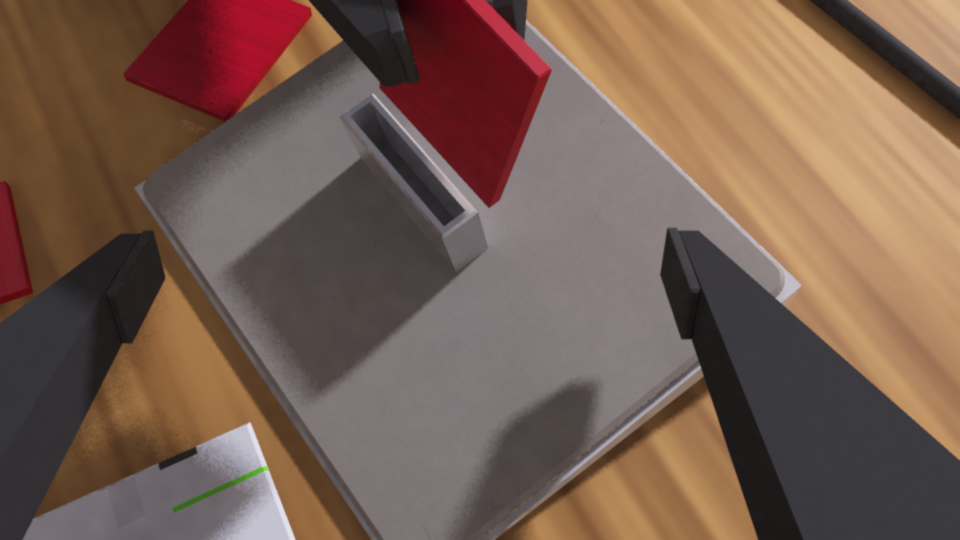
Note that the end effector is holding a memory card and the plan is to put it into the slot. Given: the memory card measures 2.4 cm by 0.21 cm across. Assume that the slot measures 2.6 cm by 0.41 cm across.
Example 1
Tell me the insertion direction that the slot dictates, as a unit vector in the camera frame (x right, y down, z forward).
[0.12, 0.37, 0.92]
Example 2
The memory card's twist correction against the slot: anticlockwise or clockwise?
The twist correction is clockwise.
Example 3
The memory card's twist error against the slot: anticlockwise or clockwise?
The twist error is anticlockwise.
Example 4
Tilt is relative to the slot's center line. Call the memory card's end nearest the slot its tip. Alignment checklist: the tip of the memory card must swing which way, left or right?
right
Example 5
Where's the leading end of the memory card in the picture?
(438, 144)
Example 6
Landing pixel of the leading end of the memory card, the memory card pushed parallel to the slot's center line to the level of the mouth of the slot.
(451, 181)
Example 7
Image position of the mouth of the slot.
(405, 161)
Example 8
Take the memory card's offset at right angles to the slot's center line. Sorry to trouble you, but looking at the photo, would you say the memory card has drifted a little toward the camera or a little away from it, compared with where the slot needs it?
toward
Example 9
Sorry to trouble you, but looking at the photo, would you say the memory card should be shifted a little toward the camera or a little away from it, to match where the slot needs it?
away
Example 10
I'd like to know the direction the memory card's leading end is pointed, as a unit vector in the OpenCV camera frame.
[-0.16, 0.35, 0.92]
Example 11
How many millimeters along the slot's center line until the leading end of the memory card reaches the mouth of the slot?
11.3 mm
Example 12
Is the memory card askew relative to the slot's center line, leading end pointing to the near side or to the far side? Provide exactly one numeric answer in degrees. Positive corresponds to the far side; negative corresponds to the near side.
6
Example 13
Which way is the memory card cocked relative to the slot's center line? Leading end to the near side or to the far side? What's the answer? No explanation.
far side
